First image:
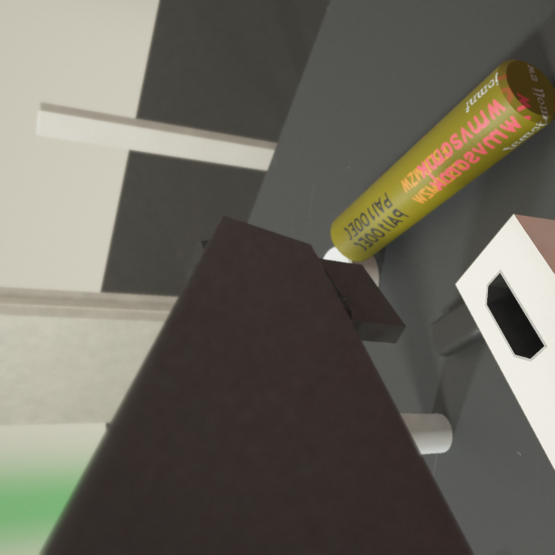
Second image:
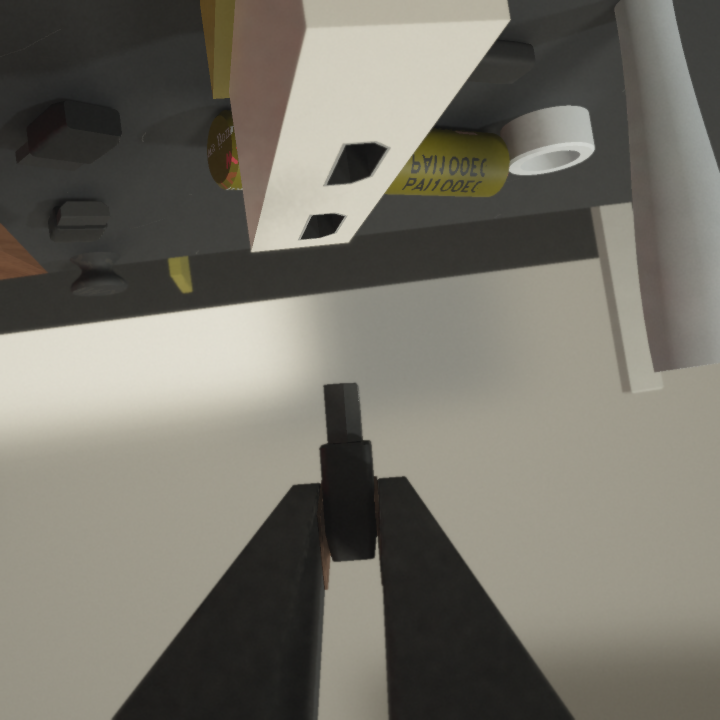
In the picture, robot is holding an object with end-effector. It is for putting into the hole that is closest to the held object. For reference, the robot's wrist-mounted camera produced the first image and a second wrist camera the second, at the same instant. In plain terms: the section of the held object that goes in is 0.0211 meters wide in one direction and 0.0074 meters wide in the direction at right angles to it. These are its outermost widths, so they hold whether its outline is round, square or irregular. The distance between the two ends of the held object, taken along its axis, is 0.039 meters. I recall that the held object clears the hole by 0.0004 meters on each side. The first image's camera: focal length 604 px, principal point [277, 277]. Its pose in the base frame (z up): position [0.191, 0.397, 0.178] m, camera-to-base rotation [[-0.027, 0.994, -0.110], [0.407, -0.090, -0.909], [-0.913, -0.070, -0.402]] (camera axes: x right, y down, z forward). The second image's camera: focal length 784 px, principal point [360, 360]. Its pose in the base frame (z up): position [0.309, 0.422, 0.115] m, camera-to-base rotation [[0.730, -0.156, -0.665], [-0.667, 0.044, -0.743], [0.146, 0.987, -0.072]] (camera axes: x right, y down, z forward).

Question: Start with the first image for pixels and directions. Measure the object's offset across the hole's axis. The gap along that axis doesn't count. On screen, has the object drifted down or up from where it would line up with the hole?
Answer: Up
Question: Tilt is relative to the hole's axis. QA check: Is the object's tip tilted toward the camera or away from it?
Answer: The tip is tilted 3° away from the camera.
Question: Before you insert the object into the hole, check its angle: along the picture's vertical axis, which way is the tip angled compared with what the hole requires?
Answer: Down
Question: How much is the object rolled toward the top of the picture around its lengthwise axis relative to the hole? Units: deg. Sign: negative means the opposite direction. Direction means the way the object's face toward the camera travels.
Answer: +13
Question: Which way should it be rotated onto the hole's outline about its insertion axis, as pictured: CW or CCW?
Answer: CW
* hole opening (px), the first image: [510, 318]
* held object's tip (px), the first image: [376, 307]
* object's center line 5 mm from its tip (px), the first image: [356, 305]
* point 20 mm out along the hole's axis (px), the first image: [442, 314]
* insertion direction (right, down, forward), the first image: [0.91, 0.07, 0.40]
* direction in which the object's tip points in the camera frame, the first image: [0.89, 0.12, 0.45]
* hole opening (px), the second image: [322, 226]
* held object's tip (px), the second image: [342, 385]
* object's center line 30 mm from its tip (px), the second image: [352, 515]
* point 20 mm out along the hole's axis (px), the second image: [334, 309]
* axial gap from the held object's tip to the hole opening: 38.0 mm
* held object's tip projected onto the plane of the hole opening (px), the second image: [319, 226]
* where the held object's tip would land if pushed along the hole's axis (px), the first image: [512, 315]
